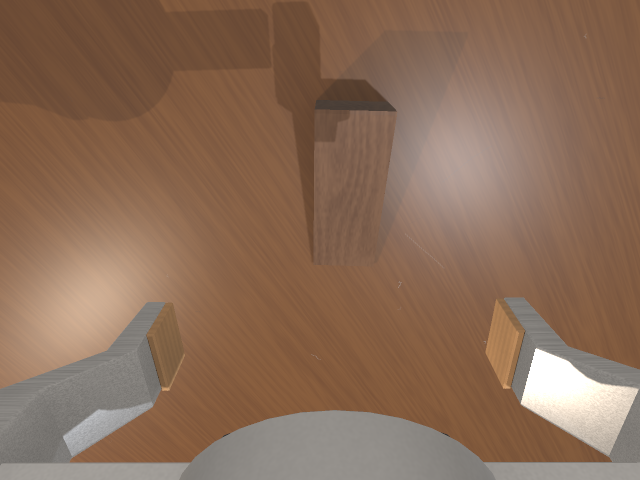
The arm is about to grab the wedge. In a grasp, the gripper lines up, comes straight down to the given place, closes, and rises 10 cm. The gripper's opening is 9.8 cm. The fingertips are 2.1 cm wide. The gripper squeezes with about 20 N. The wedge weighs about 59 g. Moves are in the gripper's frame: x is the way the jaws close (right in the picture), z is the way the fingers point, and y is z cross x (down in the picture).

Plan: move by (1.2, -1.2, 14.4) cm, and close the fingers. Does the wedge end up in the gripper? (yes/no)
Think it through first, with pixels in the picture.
Open fingertips: (271, 164) and (429, 160)
Their height above the table: 1.1 cm
Way in: clear.
The fingers overlap it by 1.9 cm from their tips.
Width at the pads: 4.4 cm
Once gripped, the pads press on it head-on.
Weight: about 59 g
Center of mass: (349, 172), 0.6 cm horizontally from the middle of where it's gripped
The pads can hold that.
Answer: yes

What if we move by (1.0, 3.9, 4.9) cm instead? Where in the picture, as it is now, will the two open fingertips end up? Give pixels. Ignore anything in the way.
(250, 326) and (460, 324)

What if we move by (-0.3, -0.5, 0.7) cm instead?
(173, 305) and (474, 301)

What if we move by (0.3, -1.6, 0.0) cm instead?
(178, 287) and (507, 282)

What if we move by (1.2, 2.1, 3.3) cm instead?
(244, 318) and (482, 315)
